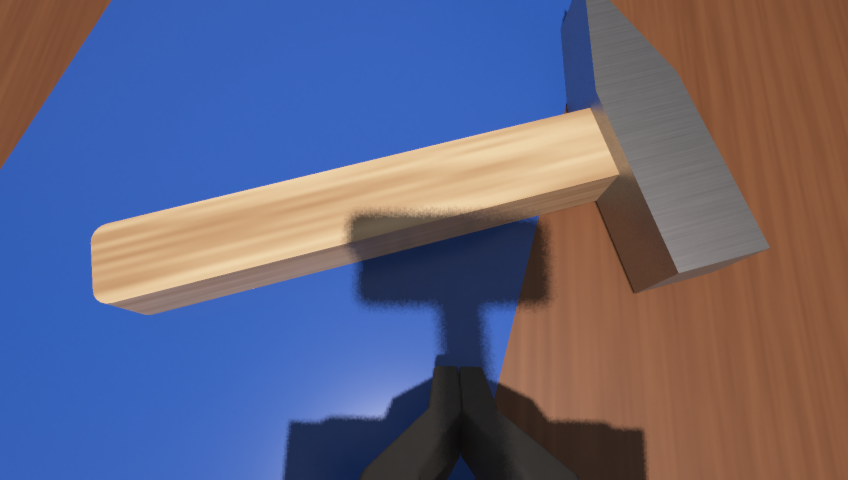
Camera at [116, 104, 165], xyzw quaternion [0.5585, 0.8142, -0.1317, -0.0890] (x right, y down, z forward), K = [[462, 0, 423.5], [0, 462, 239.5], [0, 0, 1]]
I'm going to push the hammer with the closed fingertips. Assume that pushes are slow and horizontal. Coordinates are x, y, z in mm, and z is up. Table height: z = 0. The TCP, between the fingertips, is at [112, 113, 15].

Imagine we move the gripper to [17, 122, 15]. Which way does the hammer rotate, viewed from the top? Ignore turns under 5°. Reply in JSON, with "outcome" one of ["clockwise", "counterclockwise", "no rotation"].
{"outcome": "clockwise"}

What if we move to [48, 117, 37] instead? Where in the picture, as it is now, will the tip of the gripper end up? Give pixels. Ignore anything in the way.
[547, 189]

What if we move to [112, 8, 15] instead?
[162, 270]
